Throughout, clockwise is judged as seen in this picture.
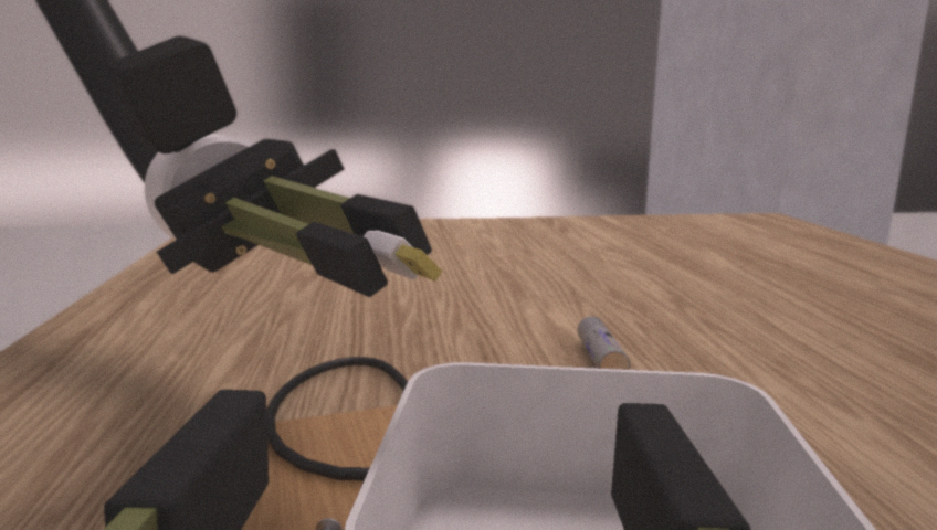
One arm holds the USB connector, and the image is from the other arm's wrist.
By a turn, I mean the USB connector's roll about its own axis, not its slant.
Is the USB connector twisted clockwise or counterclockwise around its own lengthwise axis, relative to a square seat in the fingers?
Counterclockwise
